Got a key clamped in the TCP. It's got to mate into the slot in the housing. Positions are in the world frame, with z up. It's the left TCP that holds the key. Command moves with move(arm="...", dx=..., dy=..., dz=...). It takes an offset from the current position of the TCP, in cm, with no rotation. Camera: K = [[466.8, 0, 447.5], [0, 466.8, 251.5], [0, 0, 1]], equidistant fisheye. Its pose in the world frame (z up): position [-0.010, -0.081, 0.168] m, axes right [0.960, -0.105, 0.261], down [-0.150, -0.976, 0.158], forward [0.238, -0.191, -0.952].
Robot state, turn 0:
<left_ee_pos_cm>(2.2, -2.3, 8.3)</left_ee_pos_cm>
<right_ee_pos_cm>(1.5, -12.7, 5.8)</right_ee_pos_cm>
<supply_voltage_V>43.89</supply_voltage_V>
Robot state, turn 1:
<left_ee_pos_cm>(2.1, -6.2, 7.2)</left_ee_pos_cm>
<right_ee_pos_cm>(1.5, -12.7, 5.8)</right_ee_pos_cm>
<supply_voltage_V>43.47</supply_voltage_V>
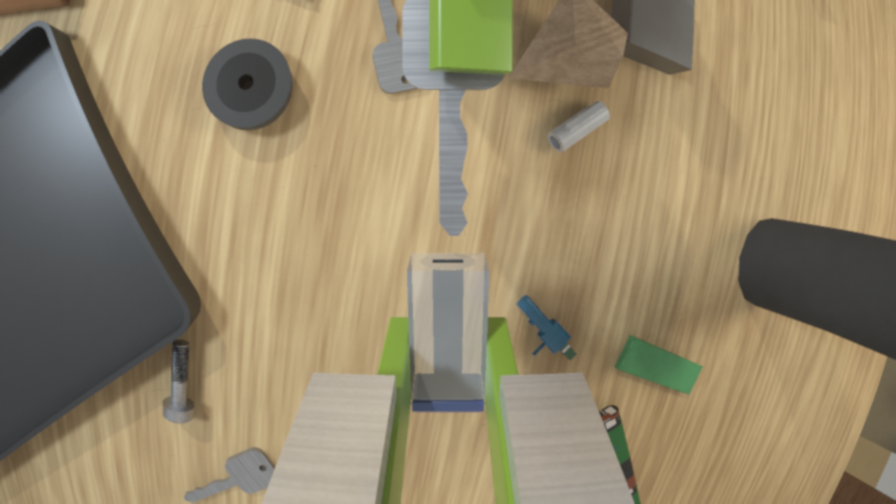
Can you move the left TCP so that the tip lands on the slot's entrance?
move(arm="left", dx=-0.2, dy=-0.6, dz=-0.1)
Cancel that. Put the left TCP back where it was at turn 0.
move(arm="left", dx=0.1, dy=3.9, dz=1.1)
